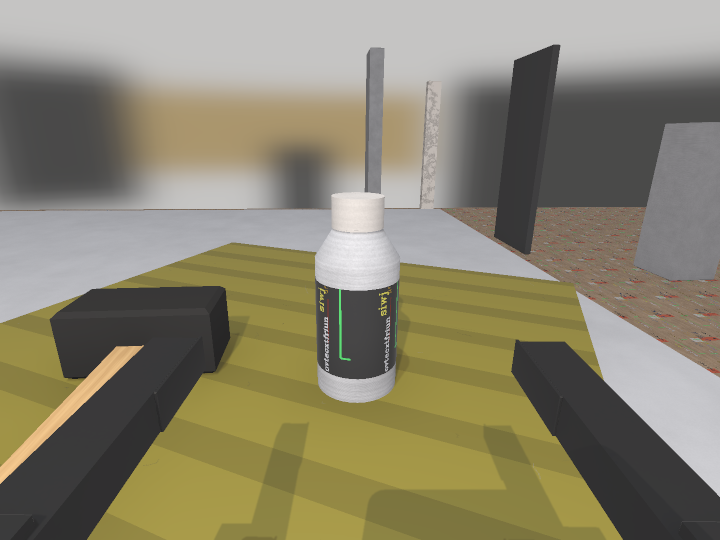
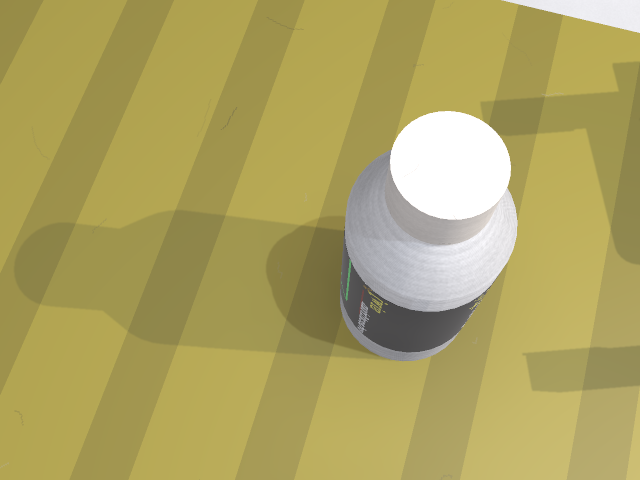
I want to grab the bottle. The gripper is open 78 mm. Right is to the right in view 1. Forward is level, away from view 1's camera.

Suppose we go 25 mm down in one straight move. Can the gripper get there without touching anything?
Yes.
